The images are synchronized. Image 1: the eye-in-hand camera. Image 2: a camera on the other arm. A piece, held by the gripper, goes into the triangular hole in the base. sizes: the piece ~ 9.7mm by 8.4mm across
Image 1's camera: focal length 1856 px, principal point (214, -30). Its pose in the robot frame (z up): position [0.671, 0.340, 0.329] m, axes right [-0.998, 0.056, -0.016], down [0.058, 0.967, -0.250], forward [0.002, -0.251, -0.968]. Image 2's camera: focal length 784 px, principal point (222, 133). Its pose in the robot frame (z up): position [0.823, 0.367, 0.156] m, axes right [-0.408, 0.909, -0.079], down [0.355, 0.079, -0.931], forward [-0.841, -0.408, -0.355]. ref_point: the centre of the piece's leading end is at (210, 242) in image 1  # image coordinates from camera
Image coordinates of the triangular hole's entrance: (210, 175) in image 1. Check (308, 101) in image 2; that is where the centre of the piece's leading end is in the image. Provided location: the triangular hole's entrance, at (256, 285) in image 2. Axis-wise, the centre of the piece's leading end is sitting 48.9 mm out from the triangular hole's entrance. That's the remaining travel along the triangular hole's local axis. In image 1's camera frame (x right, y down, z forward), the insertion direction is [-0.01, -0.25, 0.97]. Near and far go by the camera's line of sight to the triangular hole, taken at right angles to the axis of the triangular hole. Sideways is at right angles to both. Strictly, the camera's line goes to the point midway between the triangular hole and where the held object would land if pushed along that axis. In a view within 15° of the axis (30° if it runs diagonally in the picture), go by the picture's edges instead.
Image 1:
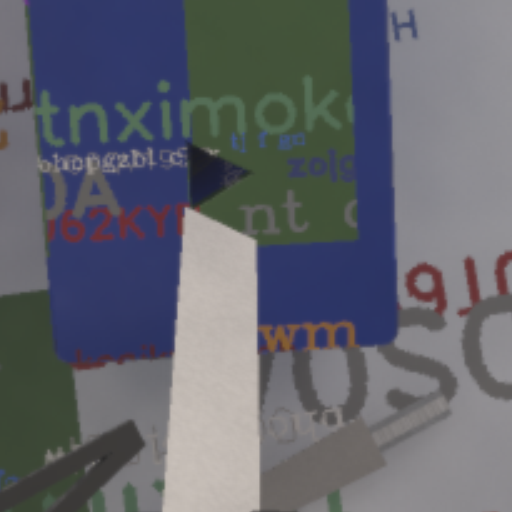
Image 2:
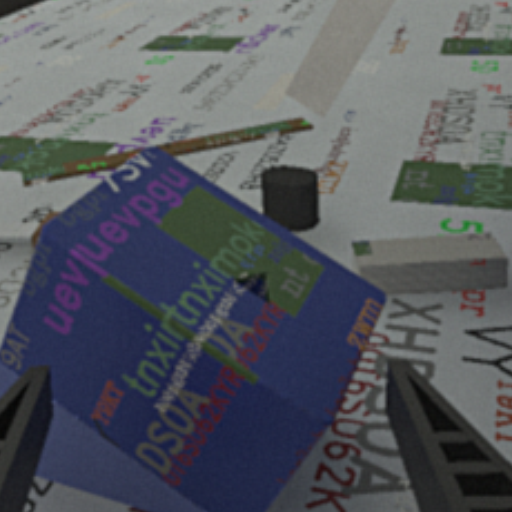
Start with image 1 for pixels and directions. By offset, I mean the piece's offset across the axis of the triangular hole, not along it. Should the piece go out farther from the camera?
Yes

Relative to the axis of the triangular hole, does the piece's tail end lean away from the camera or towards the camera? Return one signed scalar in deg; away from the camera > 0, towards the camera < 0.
2

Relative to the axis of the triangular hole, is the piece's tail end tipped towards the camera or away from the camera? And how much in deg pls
2° away

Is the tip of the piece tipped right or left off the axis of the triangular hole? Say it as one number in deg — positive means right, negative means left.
2
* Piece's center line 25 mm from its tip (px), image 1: (206, 340)
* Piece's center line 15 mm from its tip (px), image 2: (342, 43)
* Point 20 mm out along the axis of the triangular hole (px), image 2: (291, 225)
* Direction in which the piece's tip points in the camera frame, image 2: [-0.39, 0.75, 0.54]
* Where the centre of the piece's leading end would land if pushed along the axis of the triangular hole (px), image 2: (222, 262)
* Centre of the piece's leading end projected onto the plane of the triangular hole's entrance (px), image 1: (206, 112)

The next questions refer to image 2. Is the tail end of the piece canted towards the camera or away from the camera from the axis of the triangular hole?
Towards

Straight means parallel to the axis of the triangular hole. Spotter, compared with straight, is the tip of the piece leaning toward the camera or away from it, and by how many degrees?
Away from the camera, 2°
